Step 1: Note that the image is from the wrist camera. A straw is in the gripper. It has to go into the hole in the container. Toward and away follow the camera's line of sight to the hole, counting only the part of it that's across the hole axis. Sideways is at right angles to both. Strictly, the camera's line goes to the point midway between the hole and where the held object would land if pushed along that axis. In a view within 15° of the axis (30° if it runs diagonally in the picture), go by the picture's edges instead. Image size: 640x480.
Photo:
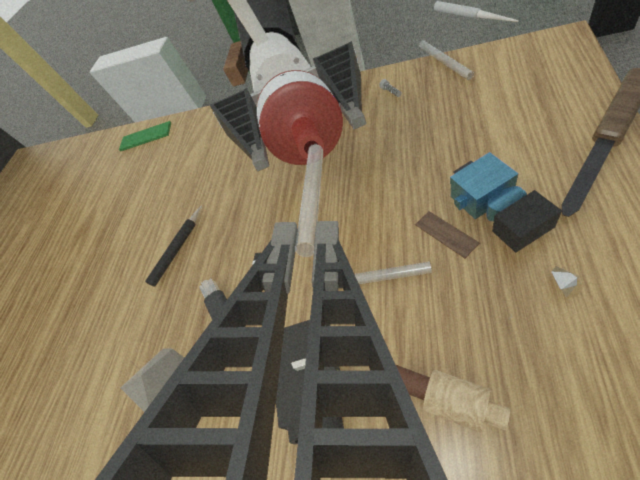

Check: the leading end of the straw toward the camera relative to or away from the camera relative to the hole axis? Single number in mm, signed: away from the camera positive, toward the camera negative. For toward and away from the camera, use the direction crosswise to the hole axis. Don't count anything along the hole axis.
-7
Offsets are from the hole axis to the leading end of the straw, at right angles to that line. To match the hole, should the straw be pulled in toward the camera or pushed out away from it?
Pushed out
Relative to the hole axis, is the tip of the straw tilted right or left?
right
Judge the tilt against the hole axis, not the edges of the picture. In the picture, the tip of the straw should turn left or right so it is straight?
left
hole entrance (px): x=311, y=147
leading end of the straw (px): x=316, y=151
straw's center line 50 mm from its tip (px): x=310, y=204
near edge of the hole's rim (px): x=308, y=141
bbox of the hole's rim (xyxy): [304, 140, 318, 154]
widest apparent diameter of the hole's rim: 15 px
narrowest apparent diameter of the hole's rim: 14 px
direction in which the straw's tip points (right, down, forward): [0.02, -0.67, 0.74]
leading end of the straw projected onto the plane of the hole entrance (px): x=309, y=135
